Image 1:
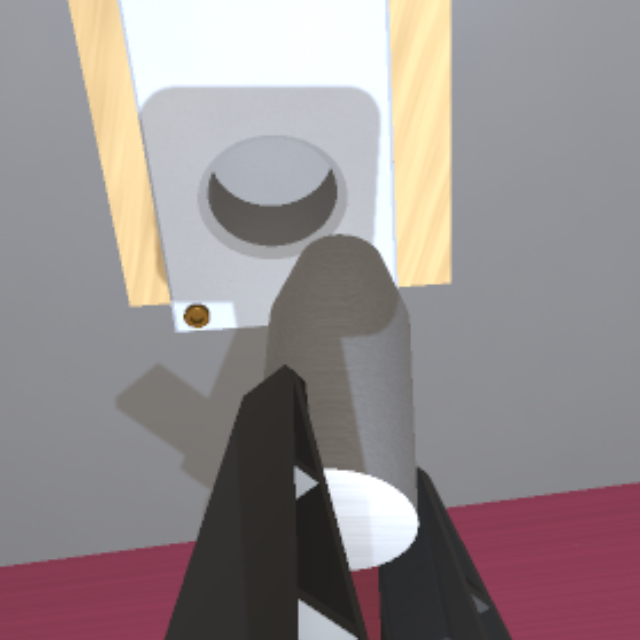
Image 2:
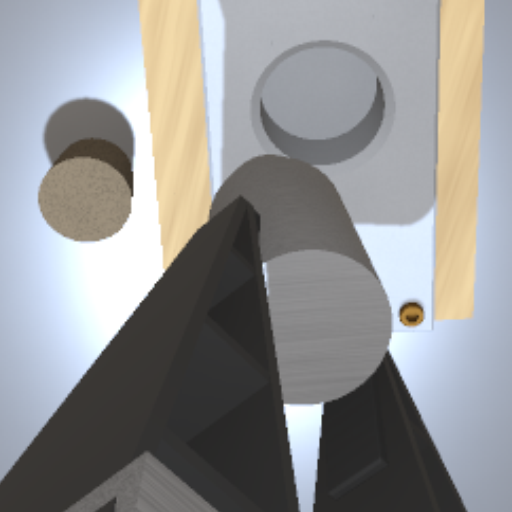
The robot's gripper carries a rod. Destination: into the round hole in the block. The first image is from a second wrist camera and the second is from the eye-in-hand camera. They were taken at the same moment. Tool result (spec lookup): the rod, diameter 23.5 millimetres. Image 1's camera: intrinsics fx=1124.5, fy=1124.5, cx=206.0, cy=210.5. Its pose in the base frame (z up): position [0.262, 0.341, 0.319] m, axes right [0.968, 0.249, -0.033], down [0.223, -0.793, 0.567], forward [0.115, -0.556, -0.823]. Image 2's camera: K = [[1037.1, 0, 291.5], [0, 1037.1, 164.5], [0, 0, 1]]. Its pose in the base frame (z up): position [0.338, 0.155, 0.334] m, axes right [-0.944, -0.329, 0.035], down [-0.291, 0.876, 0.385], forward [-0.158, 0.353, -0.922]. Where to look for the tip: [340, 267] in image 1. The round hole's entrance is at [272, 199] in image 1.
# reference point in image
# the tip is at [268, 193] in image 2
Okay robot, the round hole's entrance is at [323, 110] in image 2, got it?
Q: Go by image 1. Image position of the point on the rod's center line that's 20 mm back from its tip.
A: [338, 348]

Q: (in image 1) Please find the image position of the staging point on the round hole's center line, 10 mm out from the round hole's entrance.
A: [273, 227]

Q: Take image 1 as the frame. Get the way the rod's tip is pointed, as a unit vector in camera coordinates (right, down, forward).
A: [0.11, -0.63, 0.77]

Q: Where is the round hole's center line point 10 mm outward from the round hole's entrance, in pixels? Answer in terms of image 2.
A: [326, 127]

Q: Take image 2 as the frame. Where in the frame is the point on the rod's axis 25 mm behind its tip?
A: [283, 246]

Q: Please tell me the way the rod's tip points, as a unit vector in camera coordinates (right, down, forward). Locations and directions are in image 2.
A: [-0.12, -0.32, 0.94]

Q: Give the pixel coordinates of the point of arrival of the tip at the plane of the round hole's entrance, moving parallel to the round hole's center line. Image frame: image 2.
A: [266, 134]

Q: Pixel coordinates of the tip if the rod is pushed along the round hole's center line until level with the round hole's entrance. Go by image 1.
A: [330, 174]

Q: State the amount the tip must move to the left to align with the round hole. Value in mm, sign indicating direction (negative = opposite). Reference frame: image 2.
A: -12.4

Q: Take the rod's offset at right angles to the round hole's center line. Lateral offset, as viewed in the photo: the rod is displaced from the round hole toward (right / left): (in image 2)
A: Left

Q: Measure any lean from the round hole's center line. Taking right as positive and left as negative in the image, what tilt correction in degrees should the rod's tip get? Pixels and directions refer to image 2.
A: 5°

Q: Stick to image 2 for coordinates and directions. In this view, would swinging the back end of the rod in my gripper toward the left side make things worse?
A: No

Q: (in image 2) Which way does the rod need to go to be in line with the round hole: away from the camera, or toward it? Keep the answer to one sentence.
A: It needs to go toward the camera.

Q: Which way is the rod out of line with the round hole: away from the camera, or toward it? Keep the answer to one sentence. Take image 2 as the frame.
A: It is out of line away from the camera.

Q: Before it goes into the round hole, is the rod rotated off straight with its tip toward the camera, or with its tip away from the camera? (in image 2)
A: It's rotated with its tip away from the camera.

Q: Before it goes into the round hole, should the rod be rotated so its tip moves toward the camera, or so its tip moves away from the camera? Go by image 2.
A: It should be rotated so its tip moves toward the camera.

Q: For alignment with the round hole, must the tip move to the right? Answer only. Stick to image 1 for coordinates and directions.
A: No
